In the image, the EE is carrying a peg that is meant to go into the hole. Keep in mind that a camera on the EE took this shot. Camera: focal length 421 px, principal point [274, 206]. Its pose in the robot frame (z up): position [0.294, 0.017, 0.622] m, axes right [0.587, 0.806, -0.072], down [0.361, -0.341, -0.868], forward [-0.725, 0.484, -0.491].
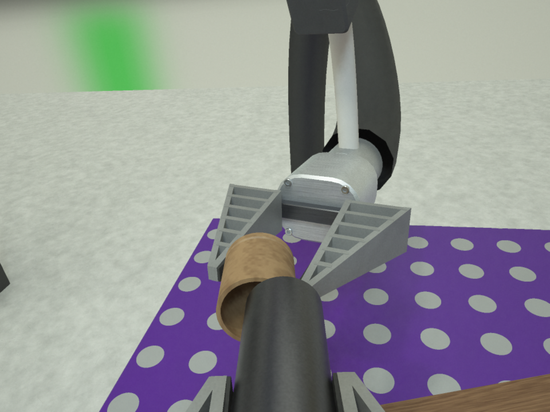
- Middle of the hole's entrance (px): [257, 312]
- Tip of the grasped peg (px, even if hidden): [283, 305]
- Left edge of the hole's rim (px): [220, 312]
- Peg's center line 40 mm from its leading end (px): [283, 396]
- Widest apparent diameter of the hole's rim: 74 px
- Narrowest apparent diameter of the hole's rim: 60 px
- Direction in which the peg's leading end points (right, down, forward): [0.02, -0.41, 0.91]
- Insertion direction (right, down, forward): [-0.01, -0.40, 0.92]
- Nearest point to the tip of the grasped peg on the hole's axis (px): [257, 320]
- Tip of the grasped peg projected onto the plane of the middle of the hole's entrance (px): [283, 297]

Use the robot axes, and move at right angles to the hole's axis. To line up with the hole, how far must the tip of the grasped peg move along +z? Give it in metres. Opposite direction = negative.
-0.006

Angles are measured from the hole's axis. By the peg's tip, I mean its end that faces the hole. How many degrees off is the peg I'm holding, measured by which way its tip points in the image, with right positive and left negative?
2°

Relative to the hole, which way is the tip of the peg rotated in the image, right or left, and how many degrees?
Right, 2 degrees

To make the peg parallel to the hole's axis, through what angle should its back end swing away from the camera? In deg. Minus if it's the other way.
0

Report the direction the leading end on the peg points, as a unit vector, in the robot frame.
[-0.79, 0.60, -0.10]

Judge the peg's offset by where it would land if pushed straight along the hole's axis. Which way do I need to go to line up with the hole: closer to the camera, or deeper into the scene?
Deeper into the scene.

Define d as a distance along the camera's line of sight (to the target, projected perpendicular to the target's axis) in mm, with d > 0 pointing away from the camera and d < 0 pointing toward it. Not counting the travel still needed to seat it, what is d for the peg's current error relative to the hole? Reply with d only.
-7

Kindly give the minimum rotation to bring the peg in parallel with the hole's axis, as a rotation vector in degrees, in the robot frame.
[0, 0, 2]

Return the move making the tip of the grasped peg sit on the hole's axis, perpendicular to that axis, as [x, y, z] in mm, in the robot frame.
[-5.4, -8.7, -5.9]
